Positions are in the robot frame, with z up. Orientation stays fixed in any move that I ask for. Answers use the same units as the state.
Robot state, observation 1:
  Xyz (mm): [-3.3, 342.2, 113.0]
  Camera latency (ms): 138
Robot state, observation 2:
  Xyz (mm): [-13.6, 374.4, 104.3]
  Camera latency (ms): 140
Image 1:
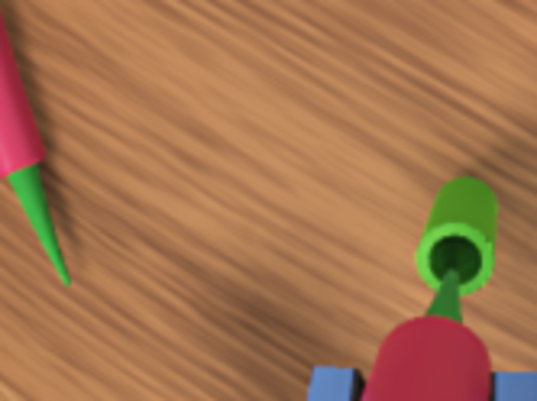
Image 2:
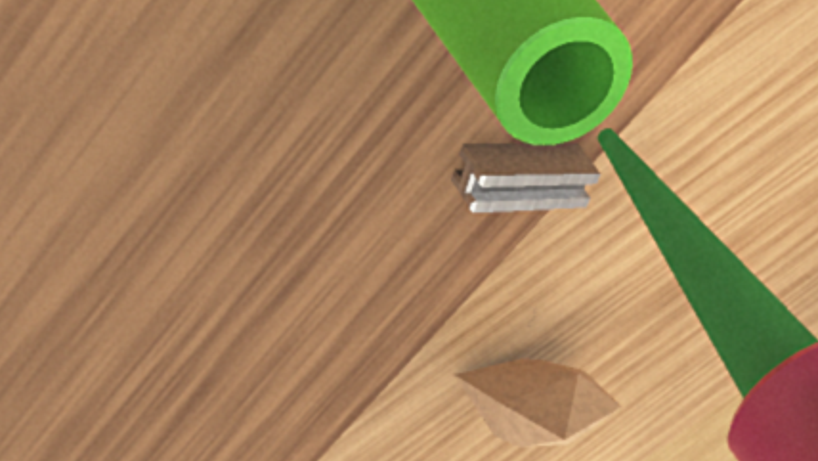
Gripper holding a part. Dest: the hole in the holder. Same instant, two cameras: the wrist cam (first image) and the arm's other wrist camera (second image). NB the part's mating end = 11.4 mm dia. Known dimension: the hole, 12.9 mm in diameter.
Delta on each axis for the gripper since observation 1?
[-10.3, 32.2, -8.7]

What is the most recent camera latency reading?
140 ms

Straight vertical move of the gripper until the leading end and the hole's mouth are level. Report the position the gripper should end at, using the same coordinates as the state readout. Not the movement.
[-13.6, 374.4, 95.3]
